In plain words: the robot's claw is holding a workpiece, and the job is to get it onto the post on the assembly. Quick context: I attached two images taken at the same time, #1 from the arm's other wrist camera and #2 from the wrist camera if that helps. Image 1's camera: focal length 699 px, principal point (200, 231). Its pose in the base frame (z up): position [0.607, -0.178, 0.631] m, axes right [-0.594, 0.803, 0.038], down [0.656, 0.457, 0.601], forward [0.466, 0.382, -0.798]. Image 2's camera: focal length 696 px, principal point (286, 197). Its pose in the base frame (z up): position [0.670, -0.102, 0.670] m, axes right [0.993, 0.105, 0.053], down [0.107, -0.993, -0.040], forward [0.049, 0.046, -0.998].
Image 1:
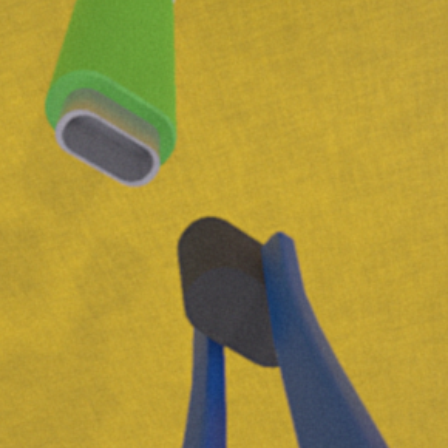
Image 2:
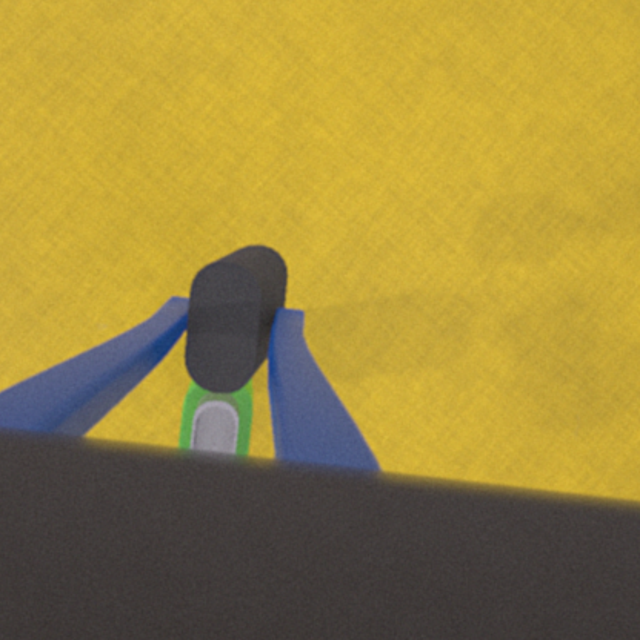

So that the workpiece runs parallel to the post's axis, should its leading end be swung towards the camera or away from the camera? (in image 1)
Towards
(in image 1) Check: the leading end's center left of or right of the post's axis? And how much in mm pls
23.3 mm right
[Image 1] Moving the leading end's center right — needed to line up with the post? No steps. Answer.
No
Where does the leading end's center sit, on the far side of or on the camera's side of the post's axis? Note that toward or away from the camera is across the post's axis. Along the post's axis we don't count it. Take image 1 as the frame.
Far side
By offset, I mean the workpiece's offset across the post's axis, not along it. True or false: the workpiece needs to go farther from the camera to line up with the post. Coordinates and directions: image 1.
False
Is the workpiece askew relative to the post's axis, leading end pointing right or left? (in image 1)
Left
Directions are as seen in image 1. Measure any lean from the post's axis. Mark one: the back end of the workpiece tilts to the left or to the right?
right
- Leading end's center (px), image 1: (231, 260)
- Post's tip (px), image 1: (108, 149)
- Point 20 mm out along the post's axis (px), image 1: (100, 213)
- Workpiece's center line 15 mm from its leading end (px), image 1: (241, 294)
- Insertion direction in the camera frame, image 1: [-0.04, -0.60, 0.80]
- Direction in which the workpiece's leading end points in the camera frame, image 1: [-0.08, -0.37, 0.93]
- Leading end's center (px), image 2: (255, 300)
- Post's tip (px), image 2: (212, 448)
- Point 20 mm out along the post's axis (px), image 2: (207, 483)
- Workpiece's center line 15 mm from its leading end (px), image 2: (236, 316)
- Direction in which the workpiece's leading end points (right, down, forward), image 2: [0.20, -0.06, 0.98]
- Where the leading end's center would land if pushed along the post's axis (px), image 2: (255, 298)
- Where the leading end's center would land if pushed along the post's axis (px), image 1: (230, 249)
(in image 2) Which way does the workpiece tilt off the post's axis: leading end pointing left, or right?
Right
